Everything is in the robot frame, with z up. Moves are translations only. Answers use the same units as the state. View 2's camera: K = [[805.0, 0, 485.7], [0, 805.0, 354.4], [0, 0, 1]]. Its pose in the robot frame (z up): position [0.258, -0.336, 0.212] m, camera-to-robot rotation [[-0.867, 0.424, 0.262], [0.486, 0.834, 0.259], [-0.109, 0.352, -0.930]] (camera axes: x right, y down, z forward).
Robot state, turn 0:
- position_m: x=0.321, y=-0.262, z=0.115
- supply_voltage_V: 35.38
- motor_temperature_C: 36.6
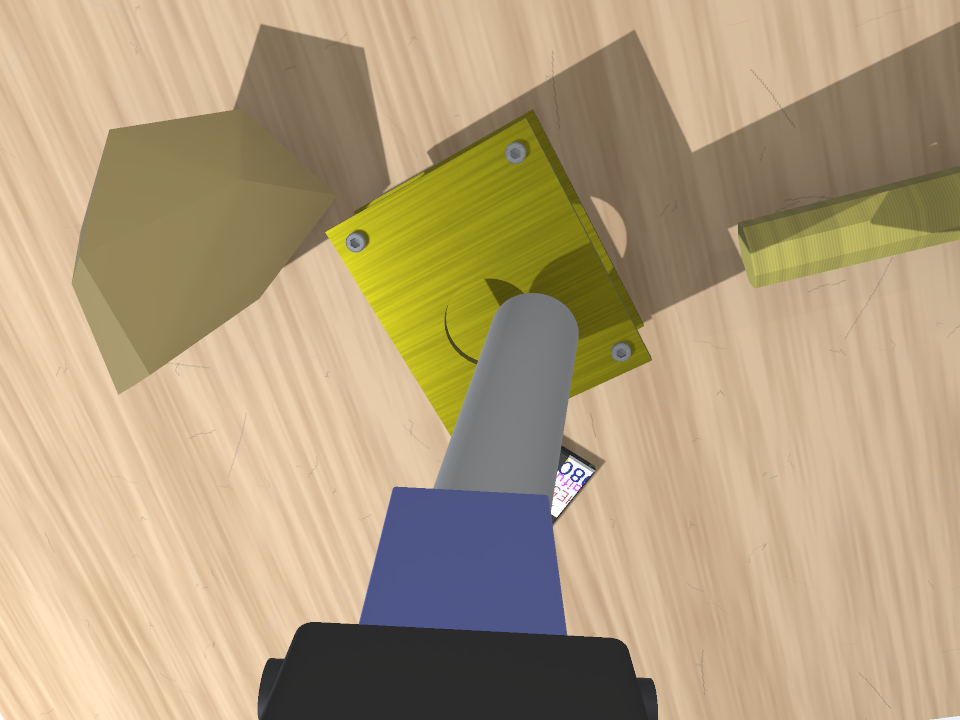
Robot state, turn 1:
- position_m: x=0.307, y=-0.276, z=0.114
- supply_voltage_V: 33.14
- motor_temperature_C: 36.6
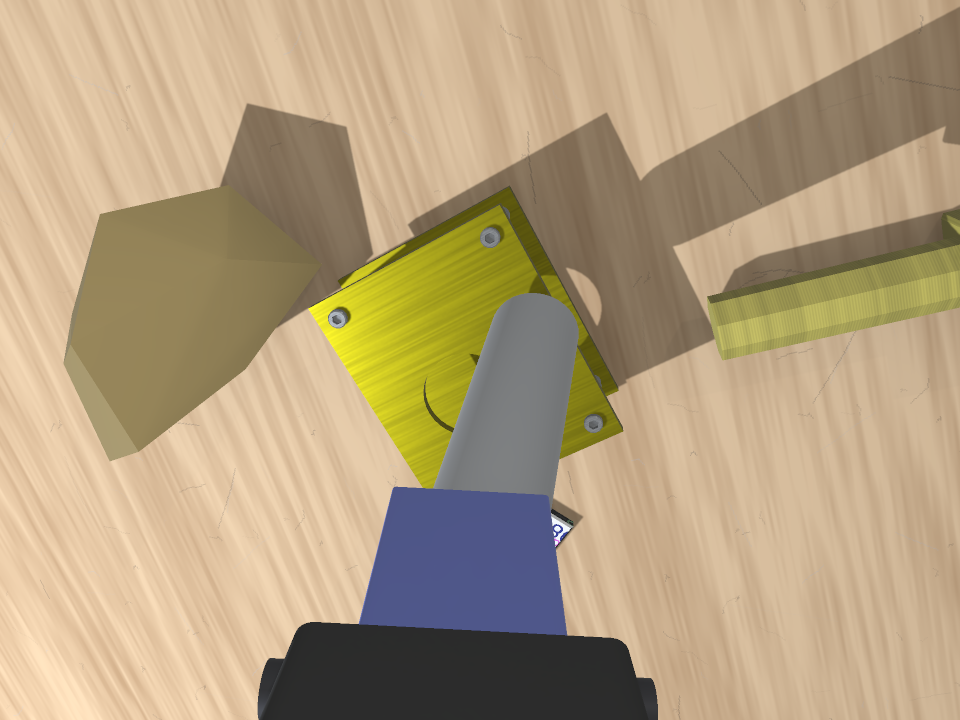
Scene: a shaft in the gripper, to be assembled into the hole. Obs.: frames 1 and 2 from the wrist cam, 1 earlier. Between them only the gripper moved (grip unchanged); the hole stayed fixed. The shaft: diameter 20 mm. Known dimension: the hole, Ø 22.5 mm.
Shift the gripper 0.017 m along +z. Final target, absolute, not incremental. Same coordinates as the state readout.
x=0.307, y=-0.276, z=0.131
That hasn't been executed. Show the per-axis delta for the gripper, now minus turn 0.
x=-0.014, y=-0.014, z=-0.001
